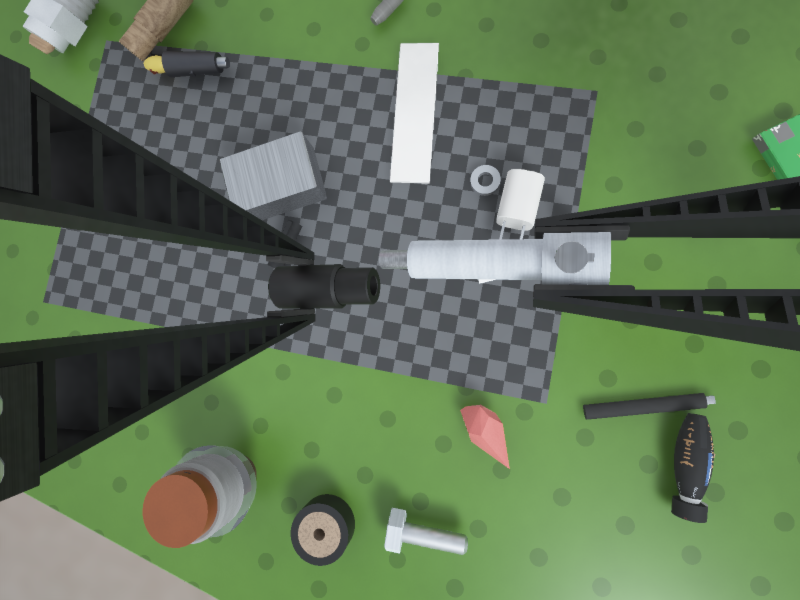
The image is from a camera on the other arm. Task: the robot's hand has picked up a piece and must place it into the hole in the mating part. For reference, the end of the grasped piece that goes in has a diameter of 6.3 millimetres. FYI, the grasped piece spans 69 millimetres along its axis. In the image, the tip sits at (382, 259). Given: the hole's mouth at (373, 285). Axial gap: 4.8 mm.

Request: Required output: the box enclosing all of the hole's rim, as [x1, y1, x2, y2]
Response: [370, 276, 377, 295]

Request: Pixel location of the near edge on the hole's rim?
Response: (370, 286)

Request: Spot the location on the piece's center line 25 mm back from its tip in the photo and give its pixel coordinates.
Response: (455, 259)

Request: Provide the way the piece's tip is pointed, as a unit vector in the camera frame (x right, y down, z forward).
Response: [-0.94, -0.03, 0.35]

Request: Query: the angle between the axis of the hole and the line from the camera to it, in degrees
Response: 68

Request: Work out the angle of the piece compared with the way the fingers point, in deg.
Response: 5

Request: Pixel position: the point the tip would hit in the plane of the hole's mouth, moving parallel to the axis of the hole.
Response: (369, 260)

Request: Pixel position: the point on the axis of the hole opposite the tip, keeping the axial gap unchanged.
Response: (387, 285)

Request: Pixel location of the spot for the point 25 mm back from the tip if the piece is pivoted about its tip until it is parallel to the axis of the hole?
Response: (456, 256)

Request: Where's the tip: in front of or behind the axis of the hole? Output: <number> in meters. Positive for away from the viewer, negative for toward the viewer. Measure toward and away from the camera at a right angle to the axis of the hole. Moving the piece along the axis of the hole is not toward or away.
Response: -0.0036

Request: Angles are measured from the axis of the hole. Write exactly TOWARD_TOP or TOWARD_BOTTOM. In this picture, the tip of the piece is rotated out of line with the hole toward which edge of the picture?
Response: TOWARD_TOP

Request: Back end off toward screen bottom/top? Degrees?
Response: Toward screen bottom, 2°

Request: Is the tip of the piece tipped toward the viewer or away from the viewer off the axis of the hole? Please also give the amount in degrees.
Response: 1° away

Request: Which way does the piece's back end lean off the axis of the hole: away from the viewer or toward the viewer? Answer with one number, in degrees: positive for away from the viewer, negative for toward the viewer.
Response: -1
